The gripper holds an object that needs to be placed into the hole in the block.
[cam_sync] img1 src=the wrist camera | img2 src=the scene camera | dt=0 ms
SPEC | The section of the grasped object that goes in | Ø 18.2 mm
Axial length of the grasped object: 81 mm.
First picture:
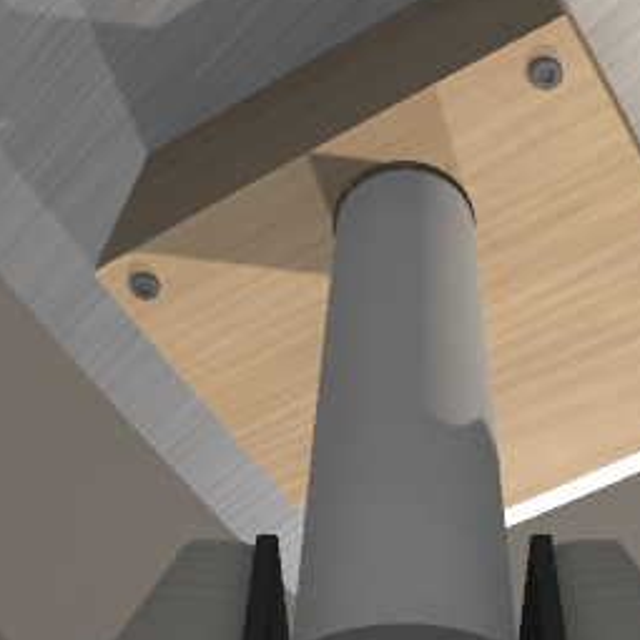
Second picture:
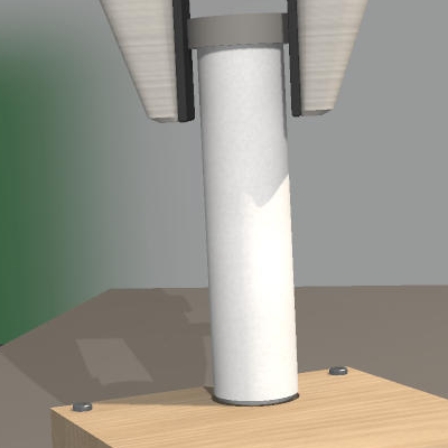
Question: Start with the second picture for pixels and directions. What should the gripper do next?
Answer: It's lined up and straight, so slide it straight in.
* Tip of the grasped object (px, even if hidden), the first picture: [405, 227]
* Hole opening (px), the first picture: [403, 224]
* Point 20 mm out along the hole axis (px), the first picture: [403, 309]
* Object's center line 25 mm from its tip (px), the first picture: [405, 337]
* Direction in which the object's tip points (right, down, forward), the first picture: [0.00, -0.49, 0.87]
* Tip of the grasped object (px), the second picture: [256, 396]
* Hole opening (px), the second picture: [255, 396]
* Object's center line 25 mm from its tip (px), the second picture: [250, 281]
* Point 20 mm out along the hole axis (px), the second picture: [251, 304]
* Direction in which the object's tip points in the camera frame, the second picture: [0.05, 0.99, 0.09]
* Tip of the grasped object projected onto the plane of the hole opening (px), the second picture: [256, 396]
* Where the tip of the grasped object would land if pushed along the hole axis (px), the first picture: [405, 226]
